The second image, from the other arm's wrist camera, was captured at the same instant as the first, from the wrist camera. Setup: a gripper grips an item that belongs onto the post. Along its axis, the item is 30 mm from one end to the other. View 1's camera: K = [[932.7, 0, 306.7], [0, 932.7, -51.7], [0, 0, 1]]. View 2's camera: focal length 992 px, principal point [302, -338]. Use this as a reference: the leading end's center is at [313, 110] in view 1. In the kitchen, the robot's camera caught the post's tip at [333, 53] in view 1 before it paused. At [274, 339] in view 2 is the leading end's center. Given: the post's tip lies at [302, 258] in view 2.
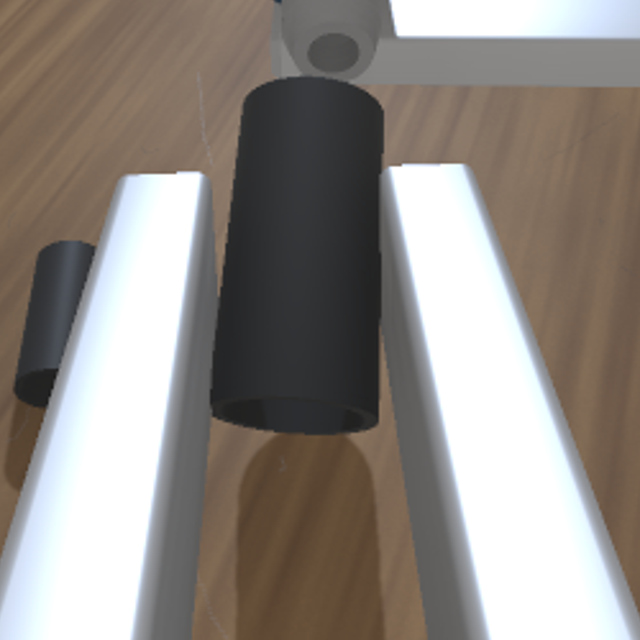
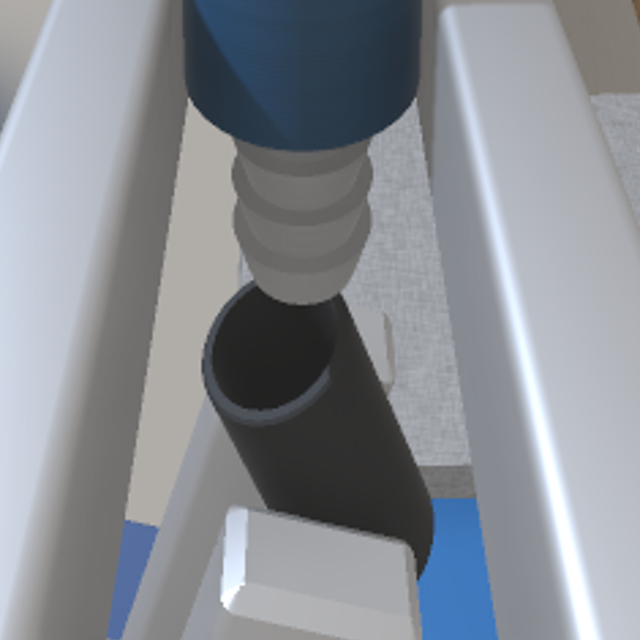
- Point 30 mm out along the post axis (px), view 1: [351, 267]
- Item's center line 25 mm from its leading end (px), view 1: [296, 361]
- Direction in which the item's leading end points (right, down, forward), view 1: [0.06, -0.79, 0.61]
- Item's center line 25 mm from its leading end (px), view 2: [352, 501]
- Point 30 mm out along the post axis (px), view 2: [302, 514]
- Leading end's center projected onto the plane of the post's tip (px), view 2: [273, 232]
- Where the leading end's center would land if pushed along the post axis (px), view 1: [309, 36]

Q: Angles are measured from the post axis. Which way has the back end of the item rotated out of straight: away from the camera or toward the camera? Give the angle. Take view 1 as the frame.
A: Away from the camera, 18°

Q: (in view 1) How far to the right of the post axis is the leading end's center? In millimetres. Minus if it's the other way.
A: -3

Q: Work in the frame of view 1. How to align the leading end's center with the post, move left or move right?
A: Right

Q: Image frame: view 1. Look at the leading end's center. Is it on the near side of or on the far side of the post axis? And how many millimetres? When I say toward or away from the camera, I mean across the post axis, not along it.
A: Near side, 3 mm

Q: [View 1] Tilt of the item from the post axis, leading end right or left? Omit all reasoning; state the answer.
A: Right

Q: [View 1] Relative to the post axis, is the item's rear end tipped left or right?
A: Left

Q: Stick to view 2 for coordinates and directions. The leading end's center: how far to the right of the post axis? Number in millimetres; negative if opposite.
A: -3

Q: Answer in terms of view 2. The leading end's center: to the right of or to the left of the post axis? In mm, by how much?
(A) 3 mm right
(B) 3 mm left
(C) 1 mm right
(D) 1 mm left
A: B
